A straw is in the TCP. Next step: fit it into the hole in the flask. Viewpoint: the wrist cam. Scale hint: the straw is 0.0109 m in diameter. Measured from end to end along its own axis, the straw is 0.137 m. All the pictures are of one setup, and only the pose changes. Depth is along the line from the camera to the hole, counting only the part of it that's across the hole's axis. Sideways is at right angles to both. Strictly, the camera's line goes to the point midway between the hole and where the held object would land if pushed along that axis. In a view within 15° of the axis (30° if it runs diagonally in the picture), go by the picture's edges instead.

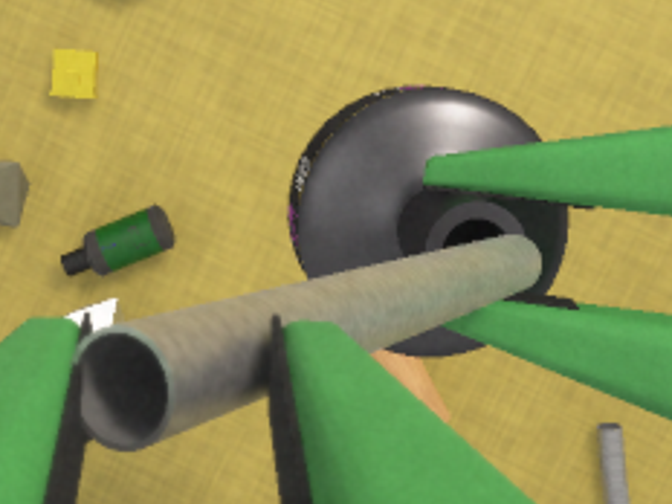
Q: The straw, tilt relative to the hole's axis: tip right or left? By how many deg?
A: 29° right
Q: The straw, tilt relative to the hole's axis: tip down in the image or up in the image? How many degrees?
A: 4° down
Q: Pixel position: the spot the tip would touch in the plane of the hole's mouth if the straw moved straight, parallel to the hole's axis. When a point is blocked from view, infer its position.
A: (494, 251)
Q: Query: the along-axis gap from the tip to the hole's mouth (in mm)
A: 13.0

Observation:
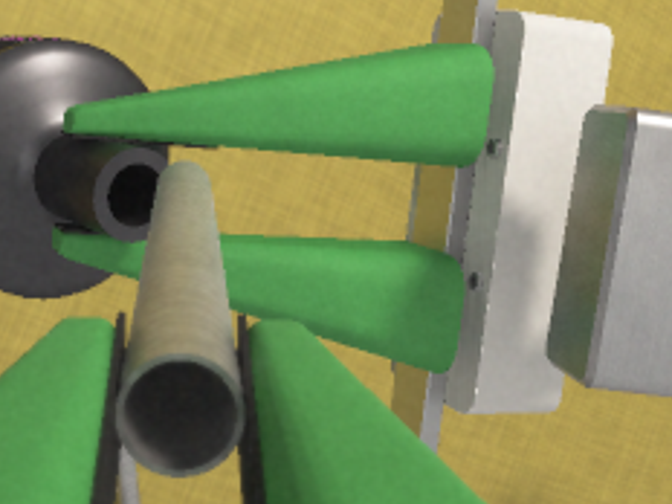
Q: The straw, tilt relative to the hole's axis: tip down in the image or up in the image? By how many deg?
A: 8° up
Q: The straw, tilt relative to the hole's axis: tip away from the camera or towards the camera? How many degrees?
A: 30° away
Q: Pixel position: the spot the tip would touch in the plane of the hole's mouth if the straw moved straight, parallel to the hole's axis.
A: (136, 174)
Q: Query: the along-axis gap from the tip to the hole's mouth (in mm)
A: 20.0

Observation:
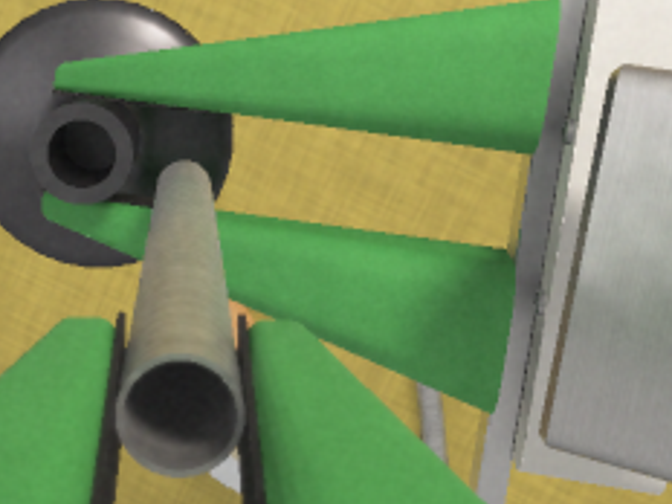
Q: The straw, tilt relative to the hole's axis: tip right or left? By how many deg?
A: 0°
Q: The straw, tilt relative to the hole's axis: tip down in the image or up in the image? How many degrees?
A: 0°
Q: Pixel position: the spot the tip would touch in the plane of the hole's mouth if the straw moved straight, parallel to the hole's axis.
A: (184, 185)
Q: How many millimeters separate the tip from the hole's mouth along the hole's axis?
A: Can't tell exactly from nearly end-on: roughly 0 to 16 mm. A side view would settle it.

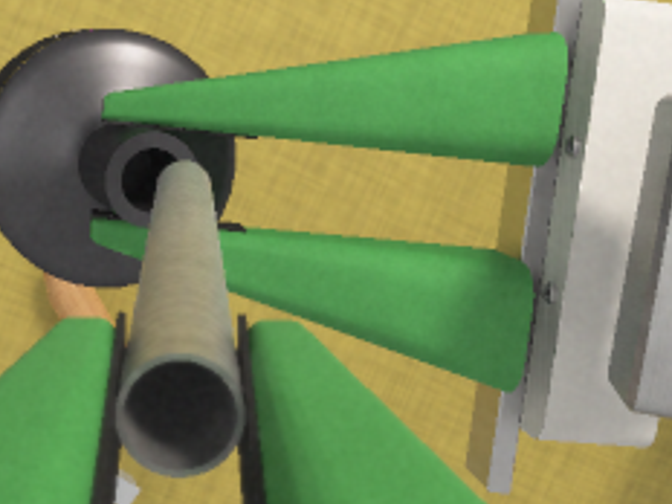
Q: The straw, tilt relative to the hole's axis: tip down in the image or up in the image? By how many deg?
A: 7° up
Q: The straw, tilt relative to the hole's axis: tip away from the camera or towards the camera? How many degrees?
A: 14° away
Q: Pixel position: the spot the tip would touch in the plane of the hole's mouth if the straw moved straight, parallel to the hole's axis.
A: (164, 178)
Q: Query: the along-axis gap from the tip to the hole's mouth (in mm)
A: 15.8

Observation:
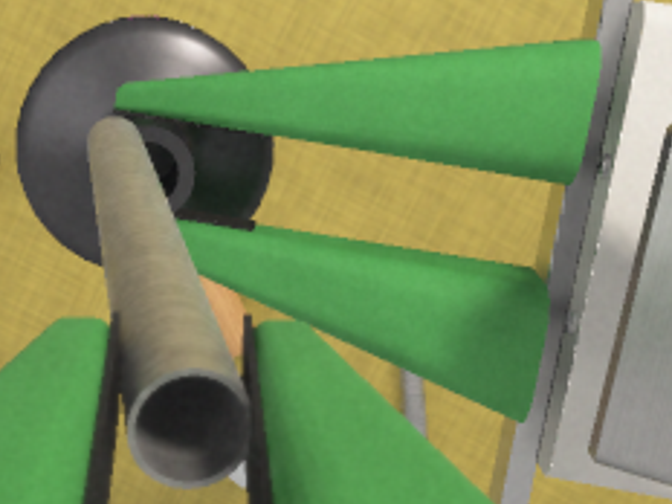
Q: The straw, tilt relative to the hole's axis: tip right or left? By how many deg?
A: 4° left
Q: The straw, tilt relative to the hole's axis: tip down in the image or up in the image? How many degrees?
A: 3° up
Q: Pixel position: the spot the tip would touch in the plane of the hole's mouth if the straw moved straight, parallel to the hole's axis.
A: (115, 134)
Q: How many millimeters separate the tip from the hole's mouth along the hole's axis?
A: Can't tell exactly from nearly end-on: roughly 4 to 29 mm. A side view would settle it.

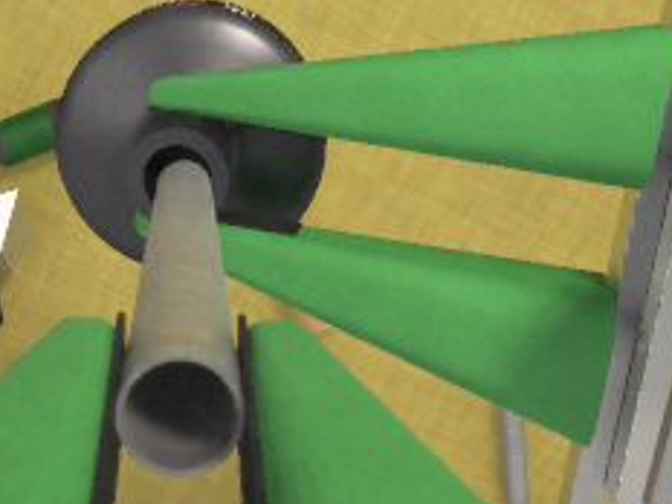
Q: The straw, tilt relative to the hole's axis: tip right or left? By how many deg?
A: 4° left
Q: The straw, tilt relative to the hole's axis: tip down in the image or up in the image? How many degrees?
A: 5° down
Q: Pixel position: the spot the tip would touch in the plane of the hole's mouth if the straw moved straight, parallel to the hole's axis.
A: (184, 186)
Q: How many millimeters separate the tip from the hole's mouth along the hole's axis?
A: Can't tell exactly from nearly end-on: roughly 0 to 14 mm. A side view would settle it.

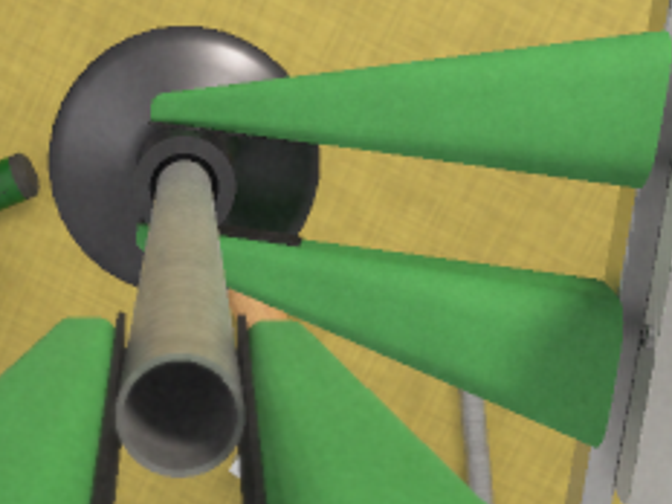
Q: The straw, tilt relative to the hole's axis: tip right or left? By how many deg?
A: 0°
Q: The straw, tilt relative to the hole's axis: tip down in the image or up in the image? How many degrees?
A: 0°
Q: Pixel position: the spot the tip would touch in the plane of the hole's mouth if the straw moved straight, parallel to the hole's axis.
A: (184, 187)
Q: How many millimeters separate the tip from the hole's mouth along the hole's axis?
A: Can't tell exactly from nearly end-on: roughly 0 to 13 mm. A side view would settle it.

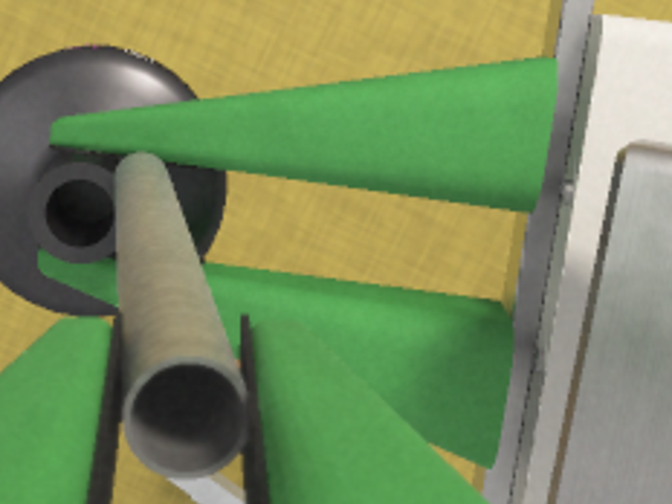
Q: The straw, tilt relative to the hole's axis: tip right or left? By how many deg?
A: 2° left
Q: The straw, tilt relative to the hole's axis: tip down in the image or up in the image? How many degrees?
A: 1° up
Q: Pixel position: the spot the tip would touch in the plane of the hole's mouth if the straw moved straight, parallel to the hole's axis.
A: (141, 178)
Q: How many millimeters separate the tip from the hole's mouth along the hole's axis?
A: Can't tell exactly from nearly end-on: roughly 0 to 13 mm. A side view would settle it.
